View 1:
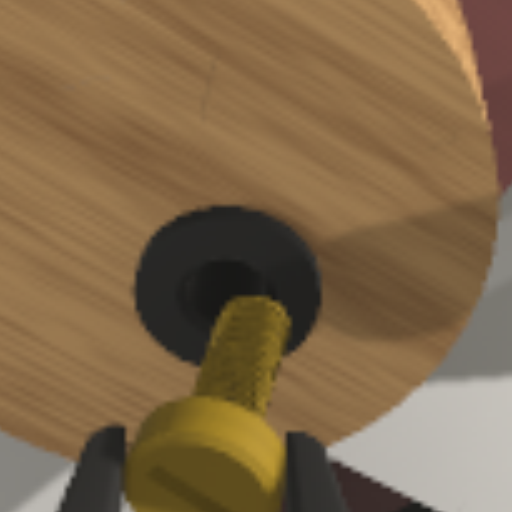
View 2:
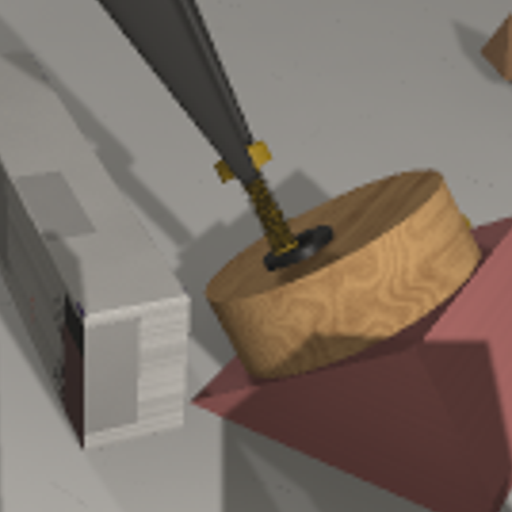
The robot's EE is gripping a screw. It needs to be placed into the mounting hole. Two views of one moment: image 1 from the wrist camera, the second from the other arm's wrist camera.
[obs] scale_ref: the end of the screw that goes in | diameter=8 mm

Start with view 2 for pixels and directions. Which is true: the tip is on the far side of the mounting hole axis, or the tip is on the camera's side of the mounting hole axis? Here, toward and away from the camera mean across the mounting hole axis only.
camera's side

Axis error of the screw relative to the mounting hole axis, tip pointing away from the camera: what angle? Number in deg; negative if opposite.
-7.3

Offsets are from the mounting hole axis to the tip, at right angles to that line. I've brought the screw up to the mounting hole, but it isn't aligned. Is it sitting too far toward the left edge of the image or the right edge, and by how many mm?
The left edge, 3 mm

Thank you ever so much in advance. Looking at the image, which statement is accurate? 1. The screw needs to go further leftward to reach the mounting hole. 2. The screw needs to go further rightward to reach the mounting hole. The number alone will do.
2

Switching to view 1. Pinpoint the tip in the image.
[255, 322]

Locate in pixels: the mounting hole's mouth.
[226, 298]

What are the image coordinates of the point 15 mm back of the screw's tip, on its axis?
[228, 405]

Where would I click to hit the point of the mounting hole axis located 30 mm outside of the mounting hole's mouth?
[202, 484]

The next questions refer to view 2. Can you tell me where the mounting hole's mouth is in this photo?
[296, 243]

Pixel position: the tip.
[286, 249]

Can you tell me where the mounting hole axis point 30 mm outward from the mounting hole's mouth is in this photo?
[245, 146]

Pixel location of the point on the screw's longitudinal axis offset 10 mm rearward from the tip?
[269, 215]

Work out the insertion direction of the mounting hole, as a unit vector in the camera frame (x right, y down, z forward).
[0.45, 0.87, 0.18]

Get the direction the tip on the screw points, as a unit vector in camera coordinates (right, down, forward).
[0.44, 0.90, 0.06]

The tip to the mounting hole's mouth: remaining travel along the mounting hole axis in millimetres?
1 mm

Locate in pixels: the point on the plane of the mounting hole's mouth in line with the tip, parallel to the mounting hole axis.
[287, 251]

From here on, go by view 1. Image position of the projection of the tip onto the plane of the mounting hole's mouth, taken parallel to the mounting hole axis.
[255, 319]

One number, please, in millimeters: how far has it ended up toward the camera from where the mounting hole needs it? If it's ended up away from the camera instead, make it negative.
-2 mm

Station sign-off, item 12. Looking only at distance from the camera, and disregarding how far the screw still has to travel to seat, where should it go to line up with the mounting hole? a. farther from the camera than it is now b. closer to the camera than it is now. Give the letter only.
b

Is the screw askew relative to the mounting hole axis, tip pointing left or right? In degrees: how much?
7.5° right

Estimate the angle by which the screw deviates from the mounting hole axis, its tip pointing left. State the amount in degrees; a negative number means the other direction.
-7.5
